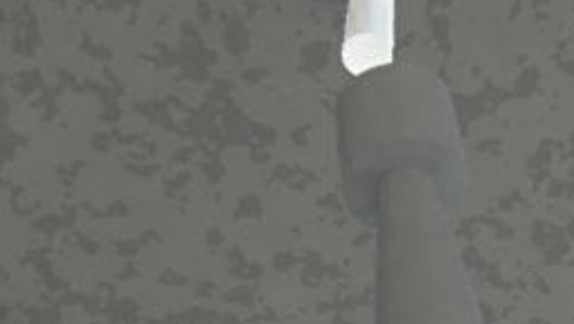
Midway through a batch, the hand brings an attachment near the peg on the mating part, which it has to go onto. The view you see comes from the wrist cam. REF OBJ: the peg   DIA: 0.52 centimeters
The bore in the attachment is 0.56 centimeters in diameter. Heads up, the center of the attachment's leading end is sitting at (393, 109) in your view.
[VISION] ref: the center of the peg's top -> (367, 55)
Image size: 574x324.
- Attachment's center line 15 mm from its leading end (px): (410, 214)
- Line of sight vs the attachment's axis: 39°
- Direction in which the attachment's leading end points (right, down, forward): [-0.17, -0.70, 0.70]
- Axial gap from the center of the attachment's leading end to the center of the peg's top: 11 mm
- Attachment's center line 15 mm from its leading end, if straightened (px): (390, 193)
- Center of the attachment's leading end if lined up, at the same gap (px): (363, 105)
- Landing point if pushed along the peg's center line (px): (395, 58)

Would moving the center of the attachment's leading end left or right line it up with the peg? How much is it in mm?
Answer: 3 mm left

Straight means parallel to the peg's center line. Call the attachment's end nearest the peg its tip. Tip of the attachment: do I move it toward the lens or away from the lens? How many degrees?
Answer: Away from the lens, 9°

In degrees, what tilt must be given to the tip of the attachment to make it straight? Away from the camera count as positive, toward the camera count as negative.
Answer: +9°

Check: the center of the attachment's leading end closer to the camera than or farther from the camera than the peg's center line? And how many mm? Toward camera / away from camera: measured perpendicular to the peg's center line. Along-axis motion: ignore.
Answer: 0 mm

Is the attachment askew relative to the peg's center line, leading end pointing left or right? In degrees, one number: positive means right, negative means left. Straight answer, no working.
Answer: -7

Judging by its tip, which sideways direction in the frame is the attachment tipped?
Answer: Left
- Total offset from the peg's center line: 3 mm
